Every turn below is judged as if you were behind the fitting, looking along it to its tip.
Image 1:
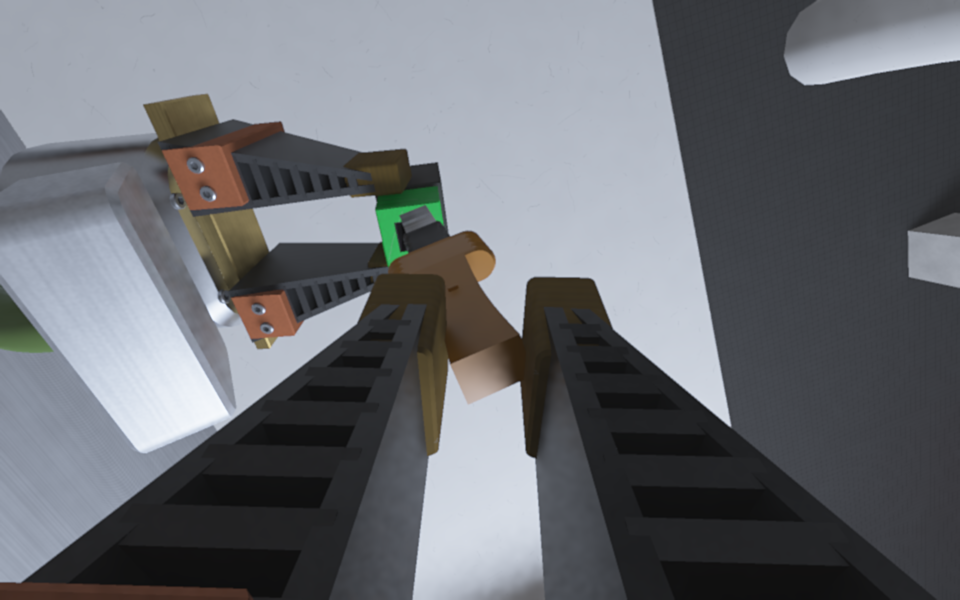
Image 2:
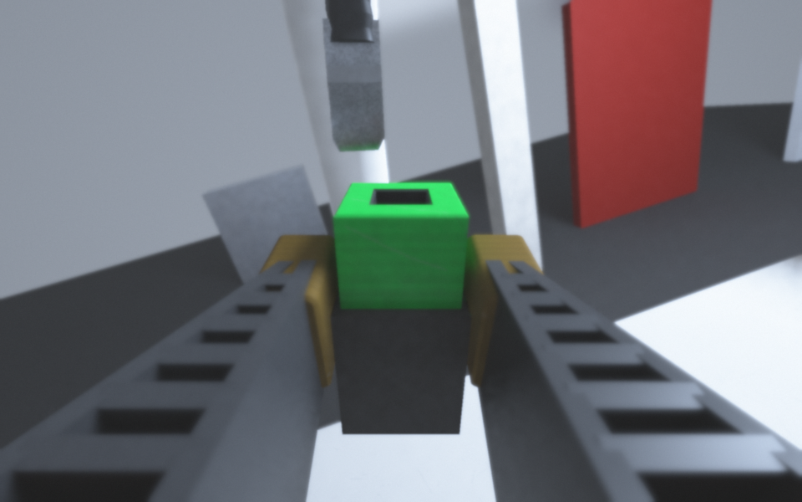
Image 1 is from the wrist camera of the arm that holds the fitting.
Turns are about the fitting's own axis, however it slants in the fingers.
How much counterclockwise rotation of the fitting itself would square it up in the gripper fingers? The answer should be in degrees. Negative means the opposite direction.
-18
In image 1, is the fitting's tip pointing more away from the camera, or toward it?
Away
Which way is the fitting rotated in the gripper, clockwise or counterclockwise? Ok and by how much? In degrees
18° counterclockwise
